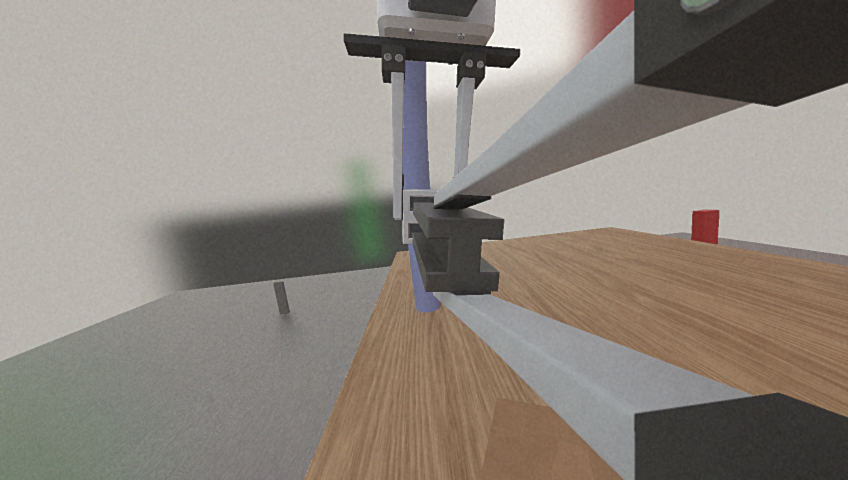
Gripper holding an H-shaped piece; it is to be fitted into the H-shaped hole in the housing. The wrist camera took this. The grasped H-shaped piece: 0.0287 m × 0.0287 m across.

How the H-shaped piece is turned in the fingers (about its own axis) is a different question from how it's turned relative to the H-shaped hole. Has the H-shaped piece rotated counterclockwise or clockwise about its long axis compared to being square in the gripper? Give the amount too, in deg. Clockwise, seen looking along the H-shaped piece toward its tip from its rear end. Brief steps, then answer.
Across its tip, its midline runs from (432, 243) to (434, 203)
Square in the fingers, that would run from (432, 243) to (434, 203)
So it's rolled about 0°
=> 0°

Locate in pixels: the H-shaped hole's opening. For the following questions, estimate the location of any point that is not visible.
(430, 218)

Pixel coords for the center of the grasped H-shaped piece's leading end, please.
(433, 223)

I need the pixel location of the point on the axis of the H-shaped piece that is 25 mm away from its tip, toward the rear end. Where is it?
(439, 229)

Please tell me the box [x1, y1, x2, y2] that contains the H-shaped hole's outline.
[409, 196, 451, 238]

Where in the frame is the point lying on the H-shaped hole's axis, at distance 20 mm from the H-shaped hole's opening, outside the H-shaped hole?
(433, 221)

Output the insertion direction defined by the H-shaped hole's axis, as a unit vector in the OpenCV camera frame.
[-0.09, -0.20, 0.98]

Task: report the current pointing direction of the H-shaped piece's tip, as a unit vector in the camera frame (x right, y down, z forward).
[-0.10, -0.20, 0.98]

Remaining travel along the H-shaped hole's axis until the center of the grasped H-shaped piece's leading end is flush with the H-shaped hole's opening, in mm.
Hard to tell when looking along the axis: probably 2 to 24 mm. A side view would help.

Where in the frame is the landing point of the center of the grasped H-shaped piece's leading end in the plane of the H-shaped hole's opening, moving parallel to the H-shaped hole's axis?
(430, 219)

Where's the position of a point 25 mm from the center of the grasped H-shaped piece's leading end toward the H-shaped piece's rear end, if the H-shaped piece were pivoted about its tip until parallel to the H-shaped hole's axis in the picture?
(438, 229)
